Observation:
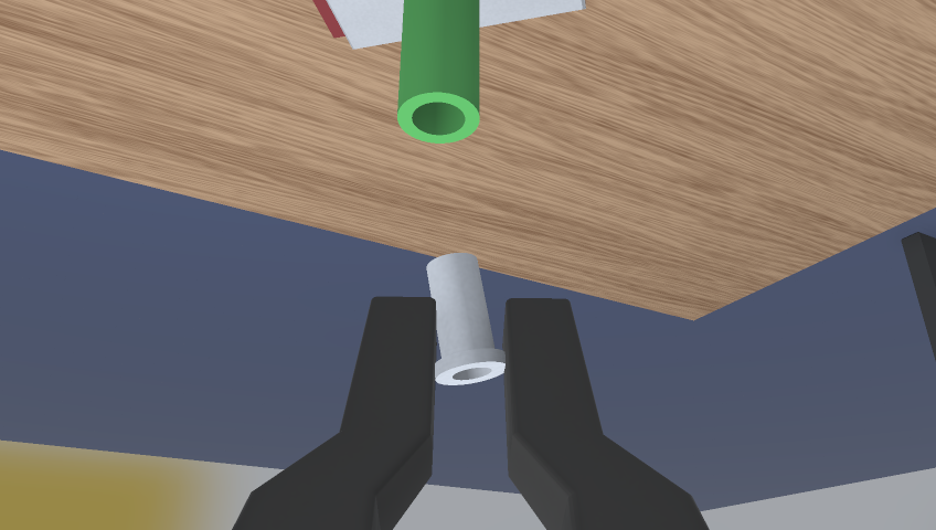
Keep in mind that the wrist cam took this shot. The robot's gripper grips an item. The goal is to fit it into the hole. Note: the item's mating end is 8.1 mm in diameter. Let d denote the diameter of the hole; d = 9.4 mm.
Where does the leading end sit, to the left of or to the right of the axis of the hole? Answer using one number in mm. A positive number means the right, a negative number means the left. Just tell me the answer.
3
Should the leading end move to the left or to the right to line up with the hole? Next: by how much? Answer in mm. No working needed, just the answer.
3 mm left
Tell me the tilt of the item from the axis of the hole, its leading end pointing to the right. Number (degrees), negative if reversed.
-10
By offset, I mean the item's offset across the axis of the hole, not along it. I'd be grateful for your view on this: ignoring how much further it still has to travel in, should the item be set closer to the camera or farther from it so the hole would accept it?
farther
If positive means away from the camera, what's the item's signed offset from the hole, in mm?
-2 mm
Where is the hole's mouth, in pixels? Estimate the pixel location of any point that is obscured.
(438, 119)
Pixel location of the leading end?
(451, 264)
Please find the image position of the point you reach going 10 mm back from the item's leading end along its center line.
(462, 323)
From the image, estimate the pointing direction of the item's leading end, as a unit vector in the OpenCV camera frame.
[-0.17, -0.90, 0.39]
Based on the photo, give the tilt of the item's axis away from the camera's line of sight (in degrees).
66
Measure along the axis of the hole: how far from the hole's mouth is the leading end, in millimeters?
30 mm
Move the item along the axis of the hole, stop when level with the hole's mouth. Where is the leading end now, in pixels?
(454, 111)
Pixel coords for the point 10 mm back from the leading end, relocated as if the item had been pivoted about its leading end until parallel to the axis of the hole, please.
(451, 323)
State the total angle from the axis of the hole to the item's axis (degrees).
11
